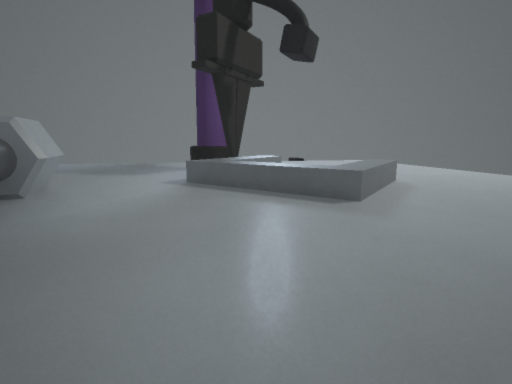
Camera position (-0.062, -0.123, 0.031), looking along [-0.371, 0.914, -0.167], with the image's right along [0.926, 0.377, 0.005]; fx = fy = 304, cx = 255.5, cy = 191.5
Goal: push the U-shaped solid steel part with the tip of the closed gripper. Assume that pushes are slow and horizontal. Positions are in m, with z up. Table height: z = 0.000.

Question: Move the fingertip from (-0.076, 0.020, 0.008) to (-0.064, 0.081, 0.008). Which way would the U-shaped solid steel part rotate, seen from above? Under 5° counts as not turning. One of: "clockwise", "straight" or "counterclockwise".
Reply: counterclockwise
